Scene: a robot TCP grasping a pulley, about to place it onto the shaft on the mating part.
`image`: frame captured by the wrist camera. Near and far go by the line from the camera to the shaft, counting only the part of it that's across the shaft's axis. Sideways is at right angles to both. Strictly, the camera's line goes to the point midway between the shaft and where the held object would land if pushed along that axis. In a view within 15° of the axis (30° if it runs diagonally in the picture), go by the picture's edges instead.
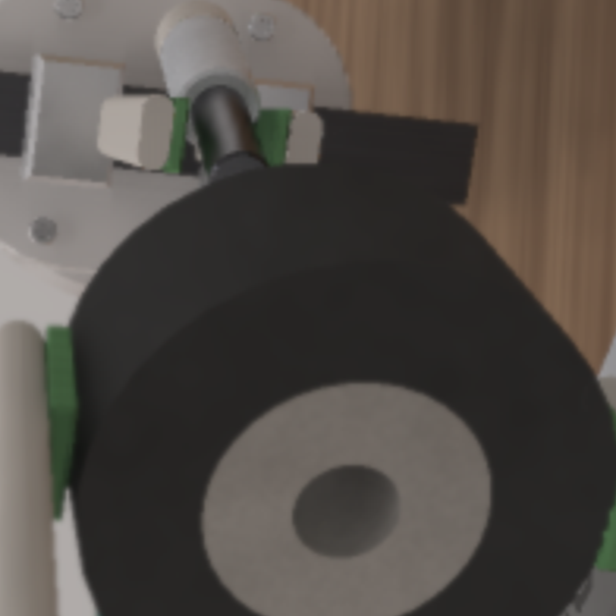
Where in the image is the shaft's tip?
(240, 181)
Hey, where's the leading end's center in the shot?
(287, 382)
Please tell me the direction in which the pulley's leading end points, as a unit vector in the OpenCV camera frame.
[-0.03, -0.44, 0.89]
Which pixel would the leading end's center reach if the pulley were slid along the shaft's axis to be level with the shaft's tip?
(211, 128)
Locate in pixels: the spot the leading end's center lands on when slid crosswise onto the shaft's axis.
(326, 450)
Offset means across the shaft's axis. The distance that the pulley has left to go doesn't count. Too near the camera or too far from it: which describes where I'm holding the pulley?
Too near the camera.
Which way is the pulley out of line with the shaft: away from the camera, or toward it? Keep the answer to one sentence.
It is out of line toward the camera.
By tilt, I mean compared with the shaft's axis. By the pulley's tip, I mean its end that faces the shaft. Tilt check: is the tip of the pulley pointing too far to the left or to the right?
left
